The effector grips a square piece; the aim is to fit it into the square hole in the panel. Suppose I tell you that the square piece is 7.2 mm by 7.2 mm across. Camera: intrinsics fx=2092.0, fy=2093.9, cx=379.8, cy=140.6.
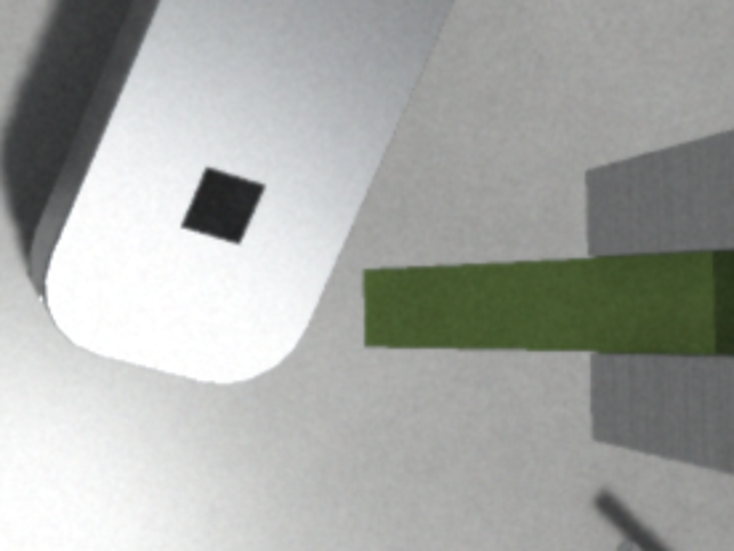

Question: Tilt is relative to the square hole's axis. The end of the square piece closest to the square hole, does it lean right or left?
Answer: It leans left.

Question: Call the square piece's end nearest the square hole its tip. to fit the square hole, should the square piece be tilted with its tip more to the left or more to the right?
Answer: right

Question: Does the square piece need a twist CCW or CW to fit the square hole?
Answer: It needs a 15.1° twist CW.

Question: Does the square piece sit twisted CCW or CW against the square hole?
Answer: It sits twisted 15.1° CCW.

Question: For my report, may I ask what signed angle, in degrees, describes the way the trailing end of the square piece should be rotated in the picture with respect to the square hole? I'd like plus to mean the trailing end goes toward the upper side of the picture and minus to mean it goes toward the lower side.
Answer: -23.2°

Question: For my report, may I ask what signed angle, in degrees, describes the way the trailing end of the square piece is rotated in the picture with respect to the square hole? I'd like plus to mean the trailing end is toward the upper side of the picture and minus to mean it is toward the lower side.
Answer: +23.2°

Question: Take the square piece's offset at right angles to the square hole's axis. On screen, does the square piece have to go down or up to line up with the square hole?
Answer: Down

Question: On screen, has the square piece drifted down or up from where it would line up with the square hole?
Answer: Up

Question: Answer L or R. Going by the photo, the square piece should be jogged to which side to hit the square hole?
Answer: L

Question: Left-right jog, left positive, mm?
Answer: 4.4 mm

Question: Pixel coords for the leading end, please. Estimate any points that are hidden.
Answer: (397, 307)

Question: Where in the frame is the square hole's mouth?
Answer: (223, 206)

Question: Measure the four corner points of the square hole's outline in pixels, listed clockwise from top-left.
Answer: (206, 166), (266, 185), (240, 245), (179, 227)

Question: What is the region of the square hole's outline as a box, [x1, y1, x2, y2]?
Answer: [179, 166, 266, 245]

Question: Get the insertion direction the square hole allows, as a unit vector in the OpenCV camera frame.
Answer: [-0.35, -0.35, 0.87]

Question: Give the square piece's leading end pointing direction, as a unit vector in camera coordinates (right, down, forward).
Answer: [-0.48, 0.08, 0.87]

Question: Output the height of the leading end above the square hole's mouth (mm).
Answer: 43.1 mm

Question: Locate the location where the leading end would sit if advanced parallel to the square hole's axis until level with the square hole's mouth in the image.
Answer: (260, 145)
